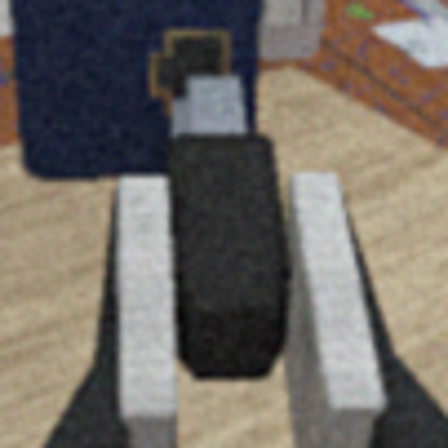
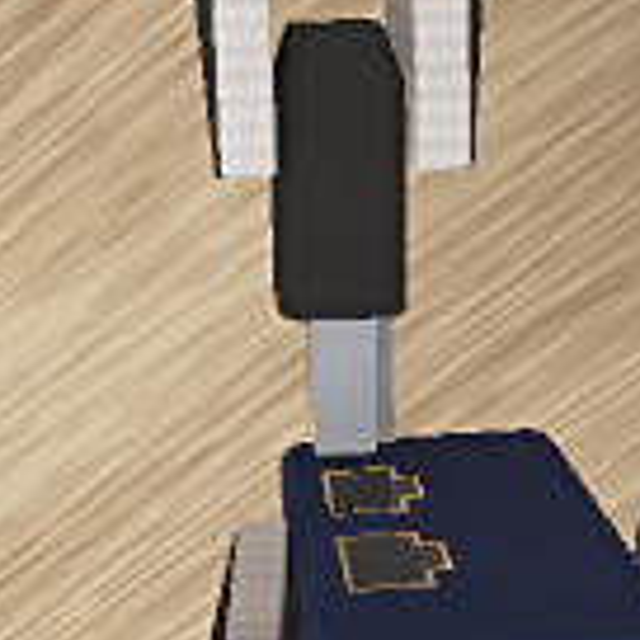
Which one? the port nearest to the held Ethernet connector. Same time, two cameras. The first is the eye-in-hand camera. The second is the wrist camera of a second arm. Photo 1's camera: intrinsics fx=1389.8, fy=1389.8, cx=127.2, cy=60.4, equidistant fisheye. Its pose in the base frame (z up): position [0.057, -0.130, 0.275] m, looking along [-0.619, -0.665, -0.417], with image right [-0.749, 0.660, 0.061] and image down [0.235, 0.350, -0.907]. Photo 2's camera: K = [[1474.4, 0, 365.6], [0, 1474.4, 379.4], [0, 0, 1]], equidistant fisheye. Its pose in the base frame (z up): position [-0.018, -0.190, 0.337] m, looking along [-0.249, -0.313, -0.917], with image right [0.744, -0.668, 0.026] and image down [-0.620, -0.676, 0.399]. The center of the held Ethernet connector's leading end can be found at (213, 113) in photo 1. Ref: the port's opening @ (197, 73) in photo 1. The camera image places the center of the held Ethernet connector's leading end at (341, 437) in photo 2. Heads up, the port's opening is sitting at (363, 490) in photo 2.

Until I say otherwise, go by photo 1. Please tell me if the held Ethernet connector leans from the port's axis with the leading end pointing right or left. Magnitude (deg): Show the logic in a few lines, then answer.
Leading end at (213, 113)
30 mm back along its center line: (225, 258)
If it were straight, that would be at (228, 259)
The difference has a component of 3.1 px left
At about 8.66 px/mm, that's 3.1 / 8.66 = 0.4 mm
Its tail end leans asin(0.4 / 30) = 1° that way, so its leading end points right
Answer: Right, 1°
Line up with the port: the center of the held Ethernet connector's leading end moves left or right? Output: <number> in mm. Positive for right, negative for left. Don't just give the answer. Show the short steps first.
Leading end at (213, 113), port at (197, 73)
Gap along the axis ≈ 5.2 mm
Pushed straight in, it lands at (211, 92)
Its miss has a component of 12.0 px right
Scale that way ≈ 7.38 px/mm
Offset = 12.0 / 7.38 = 1.6 mm
Answer: -1.6
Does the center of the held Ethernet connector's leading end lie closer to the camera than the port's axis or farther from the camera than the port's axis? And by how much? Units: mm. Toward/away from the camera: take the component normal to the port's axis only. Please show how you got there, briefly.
Photo 1: leading end at (213, 113), port at (197, 73)
Photo 2: leading end at (341, 437), port at (363, 490)
Let g be the gap along the axis, d the offset away from photo 1's camera, and s the offset to the right in photo 1
s ≈ 1.6 mm
In photo 1 it looks 5.6 mm out along the axis: 0.54 g + 0.84 d - 0.01 s = 5.6
In photo 2 it looks 5.9 mm out along the axis: 0.94 g + 0.35 d - 0.07 s = 5.9
Solving: g = 5.1 mm, d = 3.4 mm
Answer: Farther, 3.4 mm
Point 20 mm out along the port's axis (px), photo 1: (205, 160)
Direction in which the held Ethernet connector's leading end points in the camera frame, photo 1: [0.00, -0.53, 0.85]
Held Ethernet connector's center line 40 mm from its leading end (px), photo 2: (334, 67)
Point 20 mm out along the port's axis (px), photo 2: (358, 310)
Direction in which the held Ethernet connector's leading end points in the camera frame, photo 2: [0.02, 0.96, 0.28]
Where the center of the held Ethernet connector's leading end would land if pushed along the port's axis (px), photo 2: (343, 481)
